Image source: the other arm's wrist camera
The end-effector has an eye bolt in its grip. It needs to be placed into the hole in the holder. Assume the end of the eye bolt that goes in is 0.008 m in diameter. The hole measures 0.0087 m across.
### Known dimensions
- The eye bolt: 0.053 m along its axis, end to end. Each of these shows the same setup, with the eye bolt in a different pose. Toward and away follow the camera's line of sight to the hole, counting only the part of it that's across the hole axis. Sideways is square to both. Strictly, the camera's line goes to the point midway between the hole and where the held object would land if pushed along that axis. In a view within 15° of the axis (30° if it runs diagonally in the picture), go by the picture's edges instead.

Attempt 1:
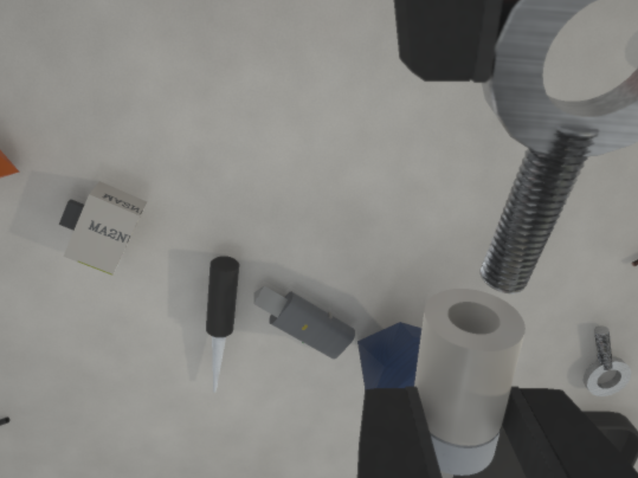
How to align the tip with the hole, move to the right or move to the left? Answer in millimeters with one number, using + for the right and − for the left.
-3.3
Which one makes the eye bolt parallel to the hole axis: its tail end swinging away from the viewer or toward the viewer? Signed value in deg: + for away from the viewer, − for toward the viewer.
7
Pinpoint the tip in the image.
[502, 278]
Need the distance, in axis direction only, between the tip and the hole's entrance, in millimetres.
6.1 mm

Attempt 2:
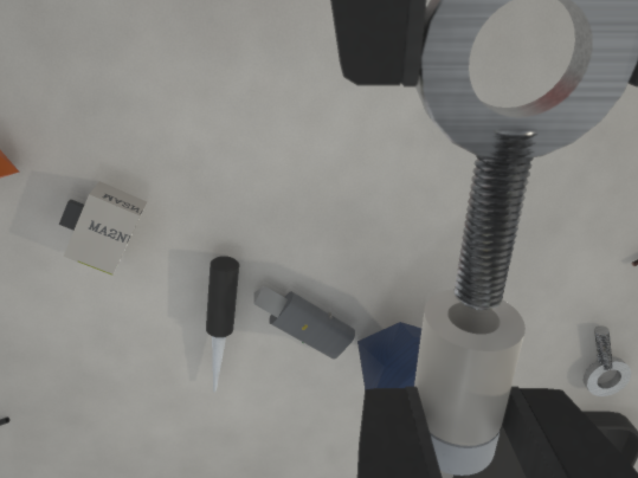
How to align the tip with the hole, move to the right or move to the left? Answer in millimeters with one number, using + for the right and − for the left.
0.0
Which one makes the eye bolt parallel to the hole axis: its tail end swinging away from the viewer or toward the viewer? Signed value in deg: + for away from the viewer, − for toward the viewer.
0
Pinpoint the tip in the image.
[477, 296]
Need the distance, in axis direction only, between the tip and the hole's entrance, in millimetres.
4.4 mm

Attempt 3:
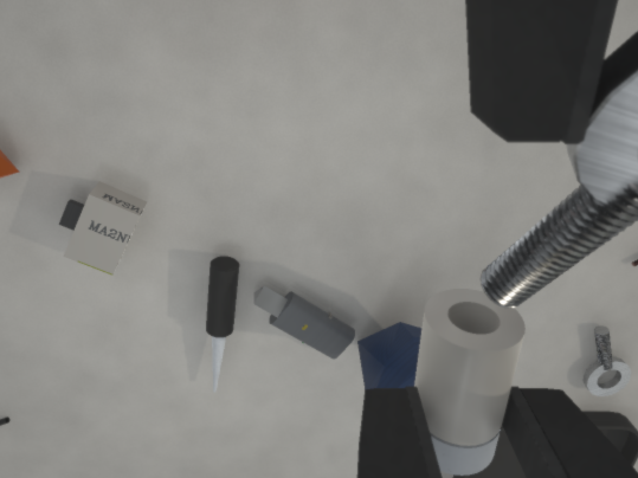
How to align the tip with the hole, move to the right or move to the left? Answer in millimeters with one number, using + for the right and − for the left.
-3.2
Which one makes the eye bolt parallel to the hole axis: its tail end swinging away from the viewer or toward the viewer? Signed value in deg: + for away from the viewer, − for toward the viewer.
17
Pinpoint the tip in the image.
[500, 287]
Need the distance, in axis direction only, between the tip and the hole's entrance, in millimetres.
6.1 mm

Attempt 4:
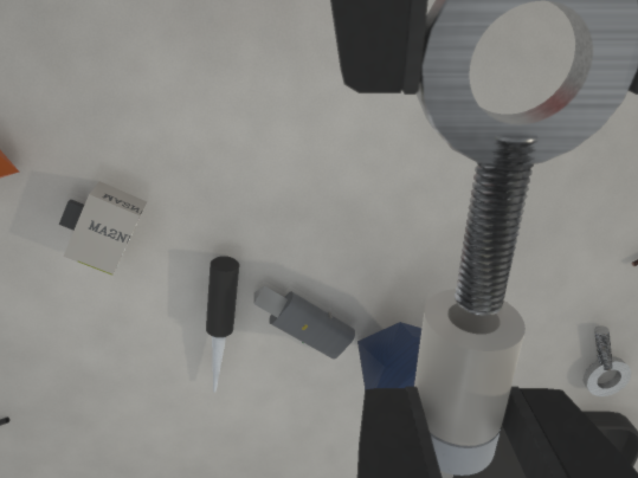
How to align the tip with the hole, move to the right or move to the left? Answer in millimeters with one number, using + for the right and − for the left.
-0.2
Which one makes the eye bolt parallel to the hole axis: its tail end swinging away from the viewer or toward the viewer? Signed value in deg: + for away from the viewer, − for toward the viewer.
0
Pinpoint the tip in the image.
[478, 301]
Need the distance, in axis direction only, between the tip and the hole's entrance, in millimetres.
3.5 mm

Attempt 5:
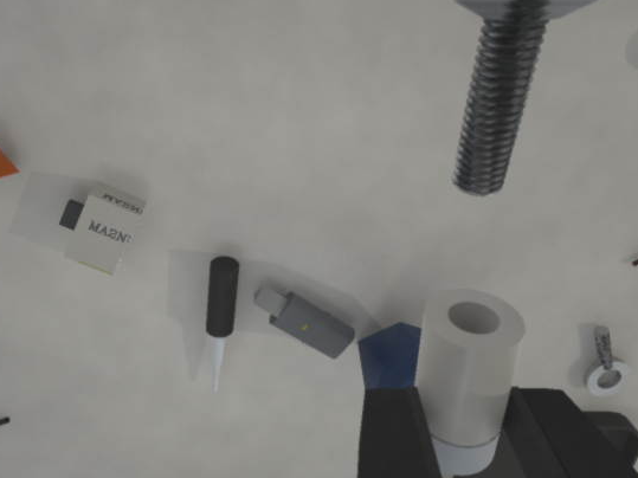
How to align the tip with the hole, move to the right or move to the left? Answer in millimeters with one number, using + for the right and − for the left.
3.2
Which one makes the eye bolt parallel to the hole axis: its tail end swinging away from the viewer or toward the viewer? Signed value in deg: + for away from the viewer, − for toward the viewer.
11
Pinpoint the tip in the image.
[476, 182]
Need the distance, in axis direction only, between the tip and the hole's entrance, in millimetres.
23.6 mm

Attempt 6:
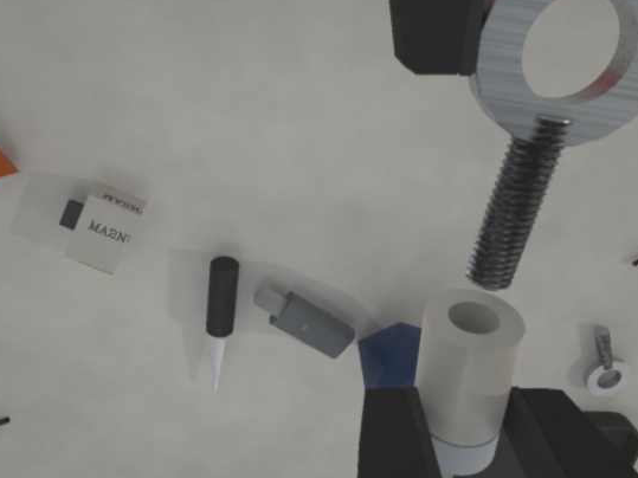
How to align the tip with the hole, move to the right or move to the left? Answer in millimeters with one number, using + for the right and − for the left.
-0.9
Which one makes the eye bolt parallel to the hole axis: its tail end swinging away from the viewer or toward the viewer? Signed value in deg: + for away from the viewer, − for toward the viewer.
-4
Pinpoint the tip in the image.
[486, 279]
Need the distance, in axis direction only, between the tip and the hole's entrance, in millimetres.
5.1 mm

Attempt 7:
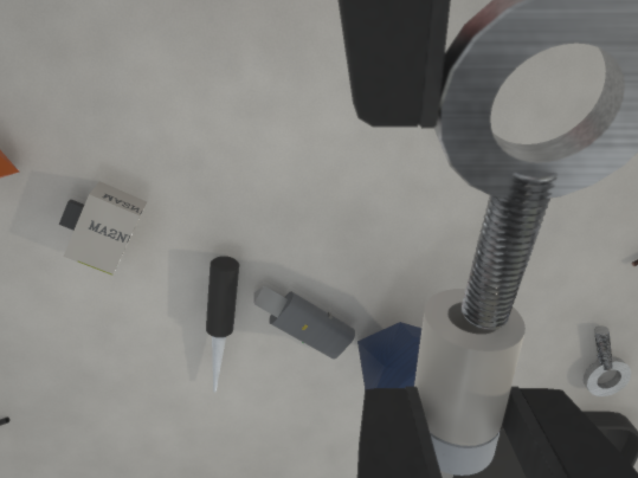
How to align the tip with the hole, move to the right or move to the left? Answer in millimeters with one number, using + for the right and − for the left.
-1.5
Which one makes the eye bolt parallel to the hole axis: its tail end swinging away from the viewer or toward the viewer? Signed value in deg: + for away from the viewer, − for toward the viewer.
9
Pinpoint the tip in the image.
[484, 313]
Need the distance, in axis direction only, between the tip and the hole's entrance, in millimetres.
0.7 mm

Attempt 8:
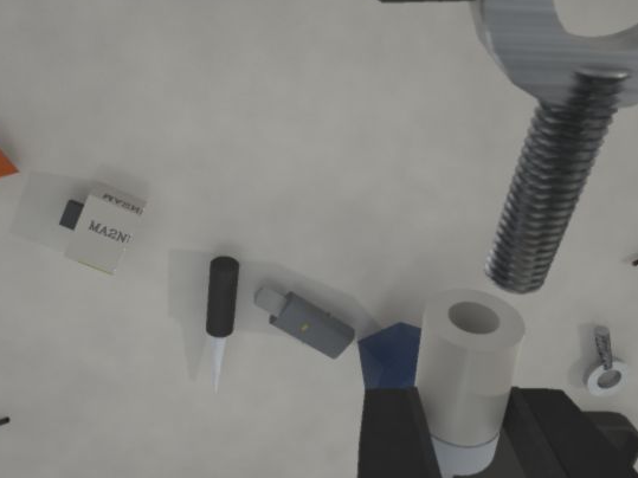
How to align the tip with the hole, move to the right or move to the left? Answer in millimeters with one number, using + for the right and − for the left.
-4.3
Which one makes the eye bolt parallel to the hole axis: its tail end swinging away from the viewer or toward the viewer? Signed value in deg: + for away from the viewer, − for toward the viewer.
7
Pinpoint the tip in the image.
[512, 275]
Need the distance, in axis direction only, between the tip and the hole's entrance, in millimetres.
16.4 mm
